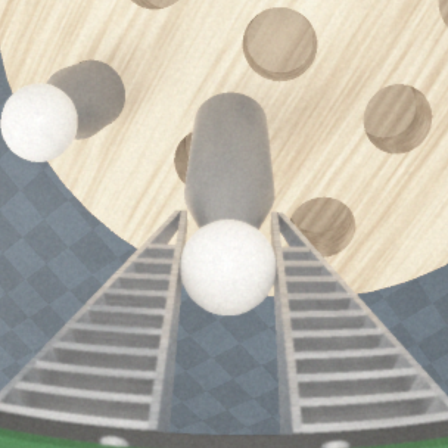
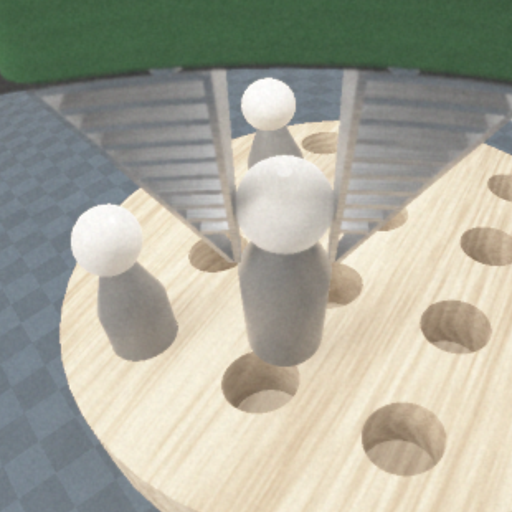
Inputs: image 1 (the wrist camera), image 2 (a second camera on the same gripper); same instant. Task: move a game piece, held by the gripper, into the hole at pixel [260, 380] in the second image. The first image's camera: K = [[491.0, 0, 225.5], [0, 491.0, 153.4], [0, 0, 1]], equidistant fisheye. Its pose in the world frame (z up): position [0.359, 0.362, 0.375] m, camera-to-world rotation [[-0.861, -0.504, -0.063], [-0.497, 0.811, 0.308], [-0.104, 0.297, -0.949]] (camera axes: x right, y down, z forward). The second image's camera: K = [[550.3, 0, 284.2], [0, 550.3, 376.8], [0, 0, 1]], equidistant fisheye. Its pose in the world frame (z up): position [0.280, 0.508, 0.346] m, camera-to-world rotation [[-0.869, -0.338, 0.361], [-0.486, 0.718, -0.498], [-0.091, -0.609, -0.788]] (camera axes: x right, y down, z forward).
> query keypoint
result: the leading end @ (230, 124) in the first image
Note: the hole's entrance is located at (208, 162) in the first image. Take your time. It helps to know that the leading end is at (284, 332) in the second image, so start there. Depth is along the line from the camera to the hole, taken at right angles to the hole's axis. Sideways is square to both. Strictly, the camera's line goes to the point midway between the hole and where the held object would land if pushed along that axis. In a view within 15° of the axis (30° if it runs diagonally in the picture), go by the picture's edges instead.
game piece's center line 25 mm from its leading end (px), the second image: (284, 295)
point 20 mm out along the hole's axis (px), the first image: (200, 181)
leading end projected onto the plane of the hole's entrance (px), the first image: (232, 121)
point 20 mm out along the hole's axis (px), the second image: (251, 340)
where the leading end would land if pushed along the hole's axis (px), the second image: (286, 342)
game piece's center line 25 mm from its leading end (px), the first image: (230, 165)
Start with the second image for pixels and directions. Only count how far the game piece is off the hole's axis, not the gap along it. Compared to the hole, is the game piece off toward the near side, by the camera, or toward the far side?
Toward the far side, 14.6 mm.
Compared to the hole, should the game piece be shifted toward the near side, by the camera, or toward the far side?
Toward the near side, 14.6 mm.
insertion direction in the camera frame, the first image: [0.10, -0.30, 0.95]
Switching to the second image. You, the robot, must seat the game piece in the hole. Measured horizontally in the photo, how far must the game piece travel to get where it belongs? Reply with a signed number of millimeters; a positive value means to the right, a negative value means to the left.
-10.6 mm
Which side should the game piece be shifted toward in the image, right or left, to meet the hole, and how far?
Left, 10.6 mm
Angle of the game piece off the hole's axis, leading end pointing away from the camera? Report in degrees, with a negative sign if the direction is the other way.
17
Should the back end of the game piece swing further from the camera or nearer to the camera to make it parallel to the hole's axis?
further
